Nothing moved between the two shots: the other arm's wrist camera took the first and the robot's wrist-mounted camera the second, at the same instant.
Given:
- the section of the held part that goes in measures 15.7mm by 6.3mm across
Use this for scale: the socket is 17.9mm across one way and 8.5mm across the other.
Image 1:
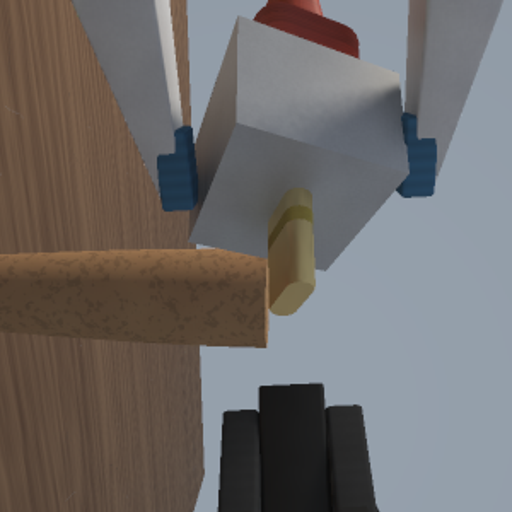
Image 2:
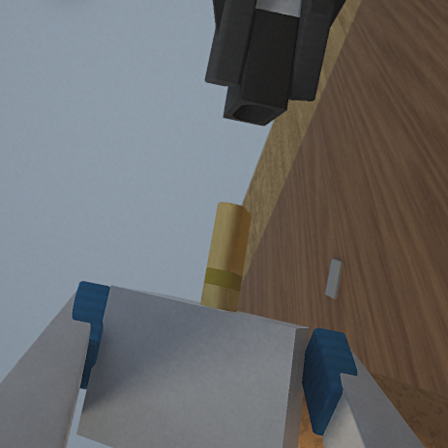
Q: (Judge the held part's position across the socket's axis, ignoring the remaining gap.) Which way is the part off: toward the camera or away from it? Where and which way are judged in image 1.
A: Toward the camera, 1.6 mm.
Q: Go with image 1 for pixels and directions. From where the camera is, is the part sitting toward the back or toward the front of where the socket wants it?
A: front
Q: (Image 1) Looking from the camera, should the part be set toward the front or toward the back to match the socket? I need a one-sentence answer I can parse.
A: It should be set toward the back.
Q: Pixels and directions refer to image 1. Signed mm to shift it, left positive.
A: 0.9 mm
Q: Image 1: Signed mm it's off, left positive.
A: -0.9 mm
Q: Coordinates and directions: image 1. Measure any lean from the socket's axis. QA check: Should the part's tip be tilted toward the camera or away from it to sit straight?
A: The tip should be tilted 5° toward the camera.
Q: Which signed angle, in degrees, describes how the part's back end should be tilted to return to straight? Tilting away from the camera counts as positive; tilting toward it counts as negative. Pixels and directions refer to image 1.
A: +5°
